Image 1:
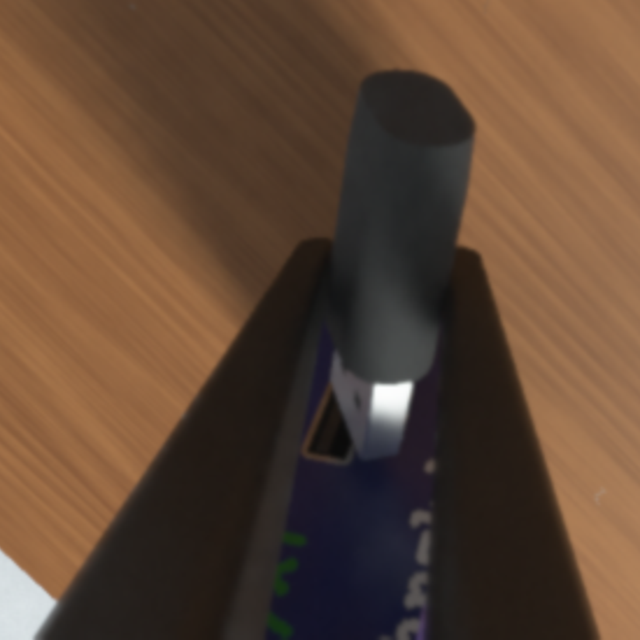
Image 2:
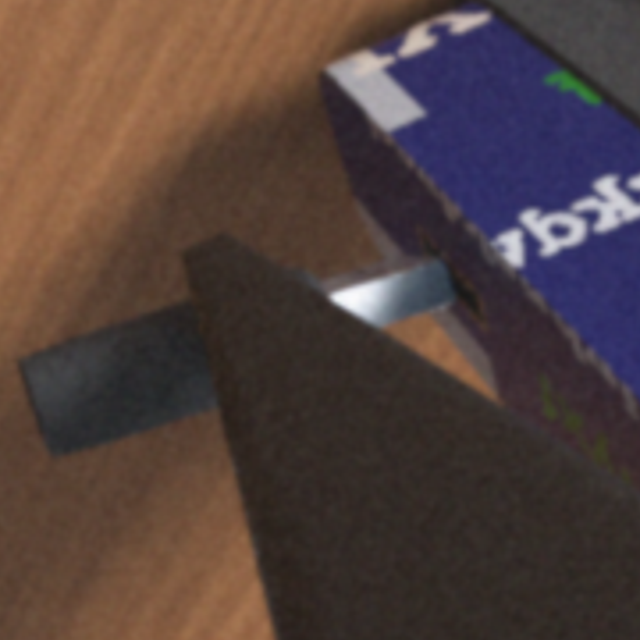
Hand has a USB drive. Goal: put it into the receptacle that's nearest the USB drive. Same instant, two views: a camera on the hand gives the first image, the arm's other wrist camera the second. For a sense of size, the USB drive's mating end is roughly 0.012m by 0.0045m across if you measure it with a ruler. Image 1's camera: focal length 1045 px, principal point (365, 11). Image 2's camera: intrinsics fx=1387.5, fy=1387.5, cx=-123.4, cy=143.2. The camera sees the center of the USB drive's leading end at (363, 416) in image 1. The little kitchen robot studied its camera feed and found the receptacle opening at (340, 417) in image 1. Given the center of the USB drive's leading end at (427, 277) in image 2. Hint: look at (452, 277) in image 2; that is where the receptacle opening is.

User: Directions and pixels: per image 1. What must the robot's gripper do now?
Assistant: Tilt the USB drive's rear end 7 degrees to the left and 4 degrees away from the viewer, pivoting on its leading end. Roll it 34 degrees clockwise, as seen from its rear end. Move the USB drive 2.6 mm to the left and 2.8 mm away from the viewer. Then guide it straight in.

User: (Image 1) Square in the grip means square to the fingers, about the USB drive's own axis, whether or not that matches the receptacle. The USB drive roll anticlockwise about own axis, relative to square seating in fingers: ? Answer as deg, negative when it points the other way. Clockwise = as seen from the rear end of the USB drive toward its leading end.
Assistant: 24

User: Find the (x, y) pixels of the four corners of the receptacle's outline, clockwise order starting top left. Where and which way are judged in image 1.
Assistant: (336, 378), (373, 385), (345, 461), (305, 453)

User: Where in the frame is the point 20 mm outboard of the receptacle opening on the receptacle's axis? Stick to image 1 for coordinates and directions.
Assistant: (338, 278)

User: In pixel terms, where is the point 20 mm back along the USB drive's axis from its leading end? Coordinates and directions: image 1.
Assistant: (386, 280)

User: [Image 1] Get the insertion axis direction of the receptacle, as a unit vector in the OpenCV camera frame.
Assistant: [0.00, 0.92, 0.39]

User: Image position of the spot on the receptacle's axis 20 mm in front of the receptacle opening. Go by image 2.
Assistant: (271, 355)

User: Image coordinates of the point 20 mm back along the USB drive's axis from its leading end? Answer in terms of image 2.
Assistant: (239, 339)

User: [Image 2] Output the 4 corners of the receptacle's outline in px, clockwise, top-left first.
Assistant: (419, 228), (478, 295), (487, 329), (428, 261)

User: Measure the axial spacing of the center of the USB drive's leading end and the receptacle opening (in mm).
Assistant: 3.0

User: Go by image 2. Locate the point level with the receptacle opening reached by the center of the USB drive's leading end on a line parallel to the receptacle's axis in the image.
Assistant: (455, 265)

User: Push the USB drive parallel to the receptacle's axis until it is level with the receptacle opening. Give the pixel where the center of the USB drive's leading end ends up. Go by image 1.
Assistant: (363, 435)

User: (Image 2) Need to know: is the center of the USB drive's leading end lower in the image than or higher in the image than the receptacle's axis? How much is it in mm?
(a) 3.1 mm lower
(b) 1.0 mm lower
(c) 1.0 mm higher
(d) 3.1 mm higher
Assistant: c
